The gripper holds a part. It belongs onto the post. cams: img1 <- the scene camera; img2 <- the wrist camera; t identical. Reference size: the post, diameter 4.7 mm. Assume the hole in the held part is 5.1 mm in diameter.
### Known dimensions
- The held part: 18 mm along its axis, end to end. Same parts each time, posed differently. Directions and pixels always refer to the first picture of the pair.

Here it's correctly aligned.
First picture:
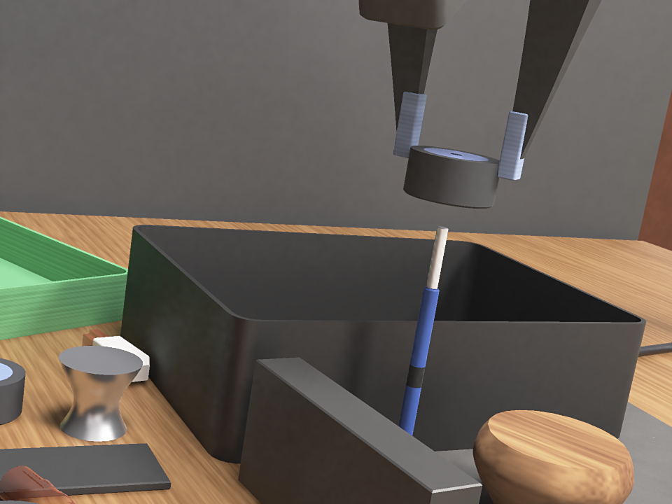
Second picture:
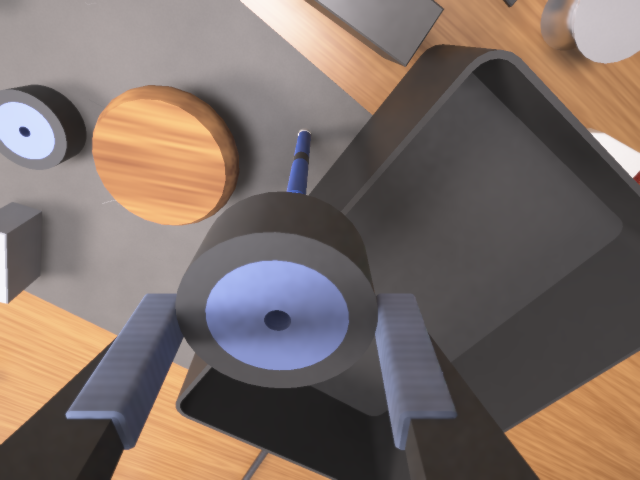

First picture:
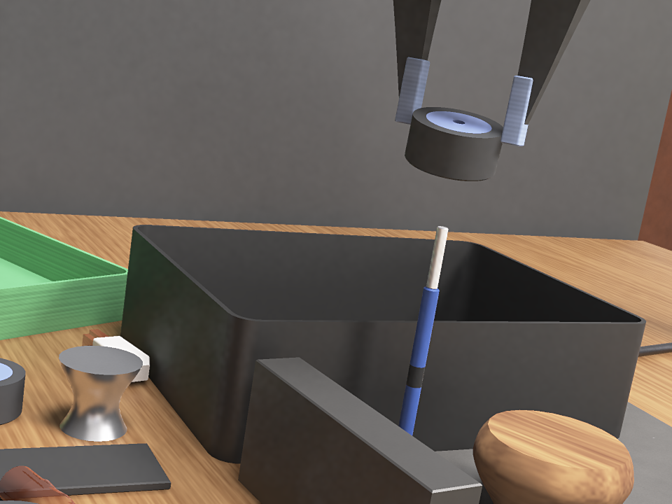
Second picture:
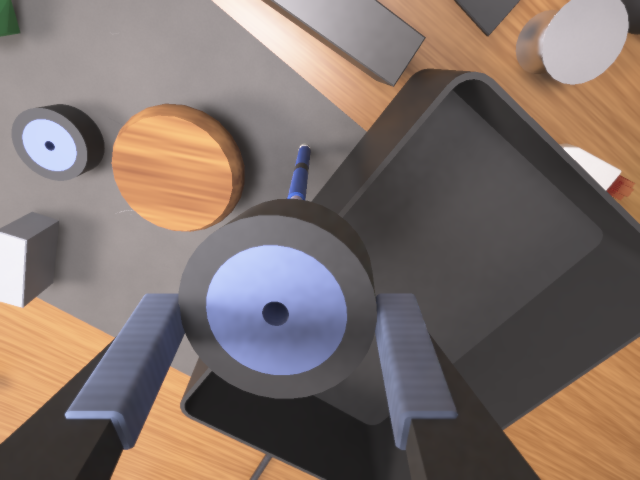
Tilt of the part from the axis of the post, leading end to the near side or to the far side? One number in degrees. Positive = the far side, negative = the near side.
11.2
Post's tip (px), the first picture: (442, 227)

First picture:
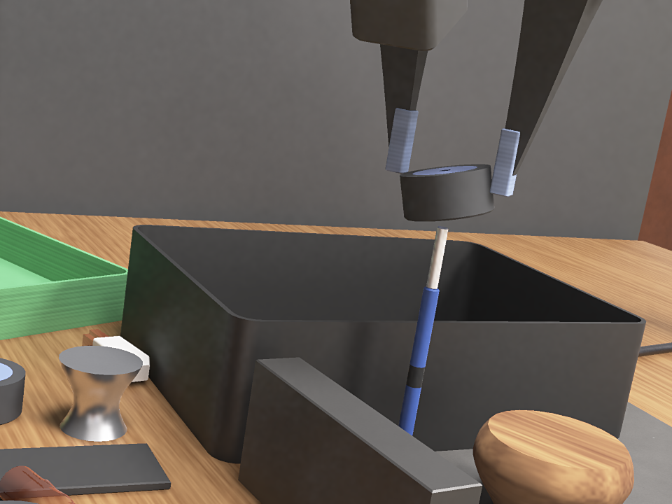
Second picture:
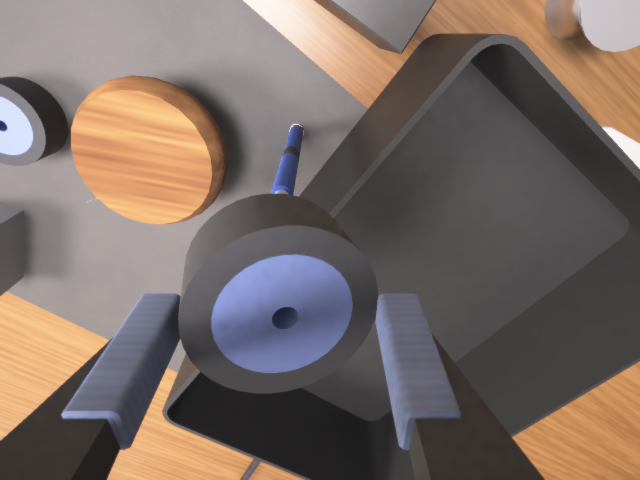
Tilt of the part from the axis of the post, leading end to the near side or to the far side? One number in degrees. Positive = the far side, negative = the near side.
-1.3
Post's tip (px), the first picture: (442, 227)

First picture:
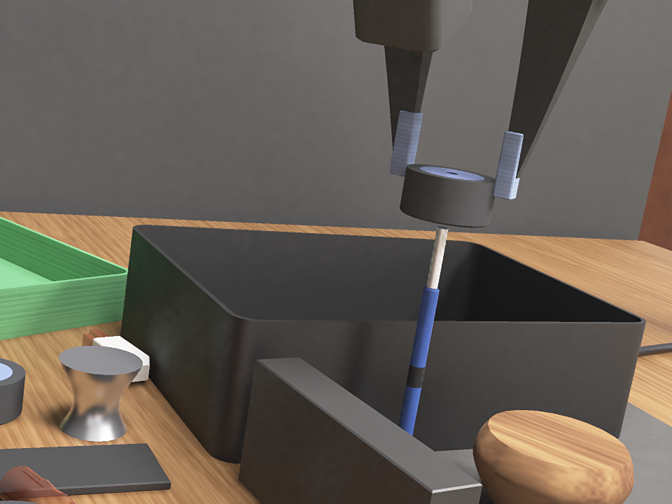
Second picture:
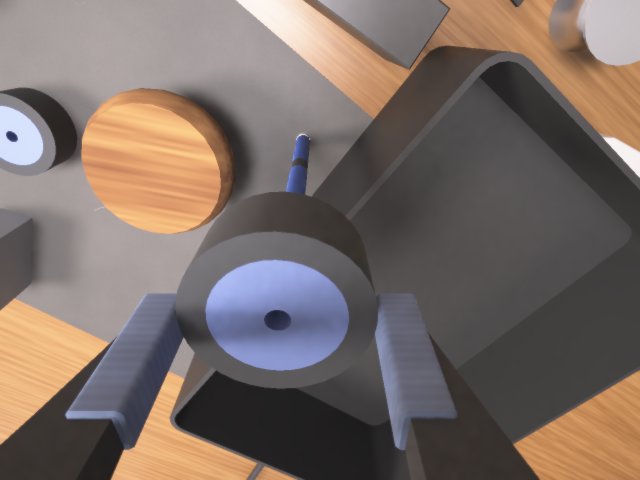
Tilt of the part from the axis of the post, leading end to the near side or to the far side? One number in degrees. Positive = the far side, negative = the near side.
0.2
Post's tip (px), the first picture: (442, 227)

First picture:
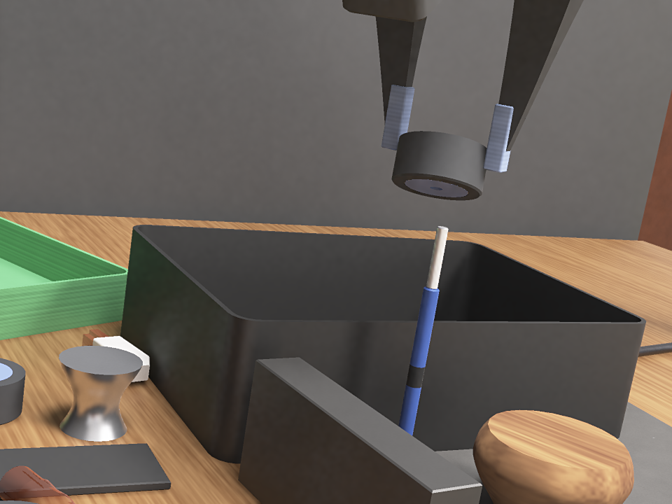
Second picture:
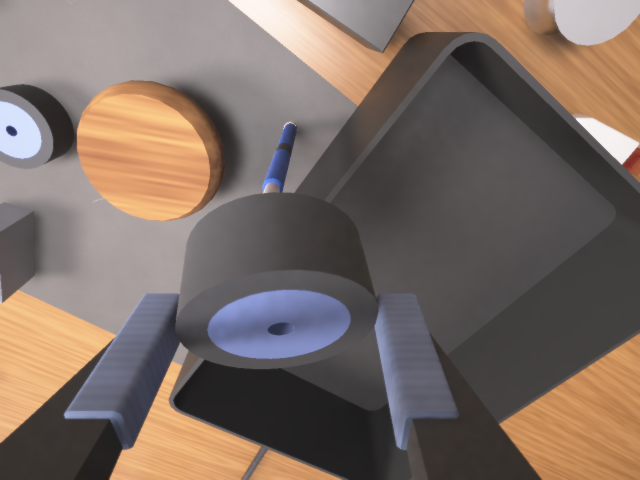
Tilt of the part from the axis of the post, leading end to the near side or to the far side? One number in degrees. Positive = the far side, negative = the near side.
-21.4
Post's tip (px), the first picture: (442, 227)

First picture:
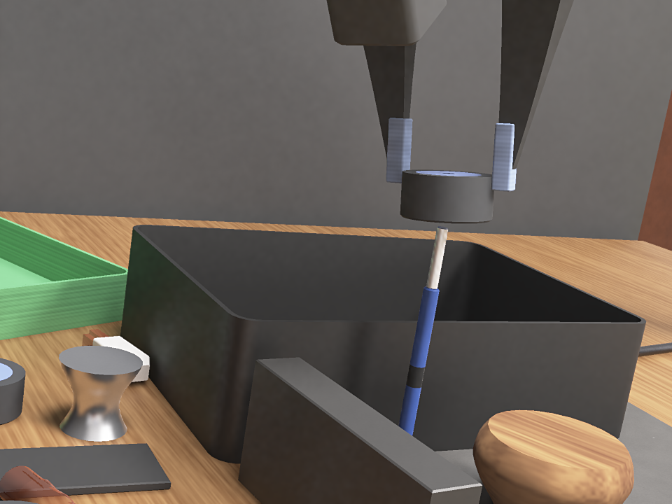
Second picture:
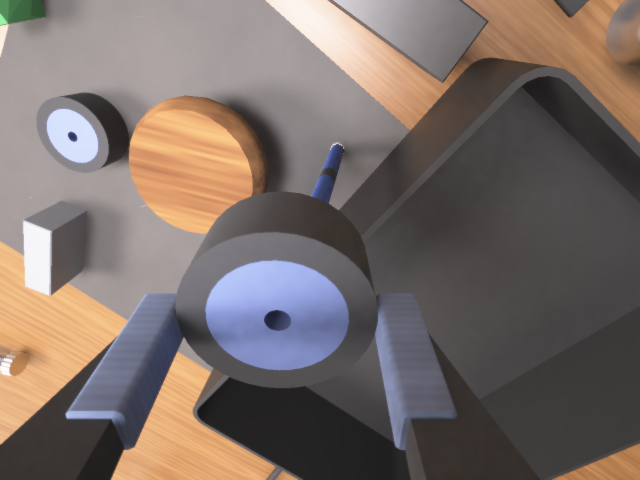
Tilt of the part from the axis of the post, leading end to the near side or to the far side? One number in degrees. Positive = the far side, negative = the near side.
-3.3
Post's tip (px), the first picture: (442, 227)
